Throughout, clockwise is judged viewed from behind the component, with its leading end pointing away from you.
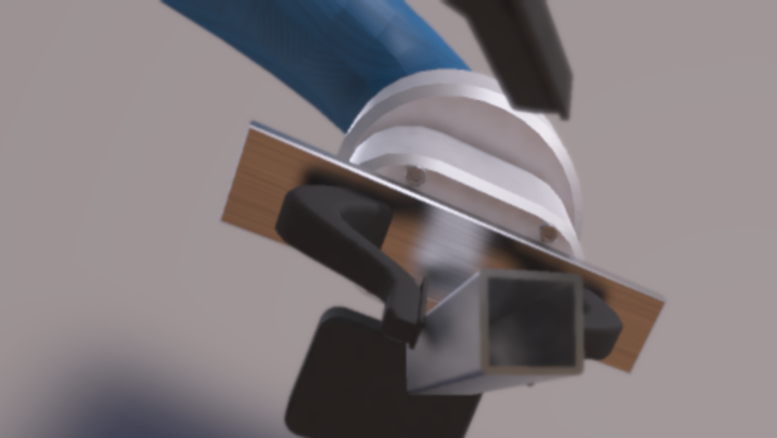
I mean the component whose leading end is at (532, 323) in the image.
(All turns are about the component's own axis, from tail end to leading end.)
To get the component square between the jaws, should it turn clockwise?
no
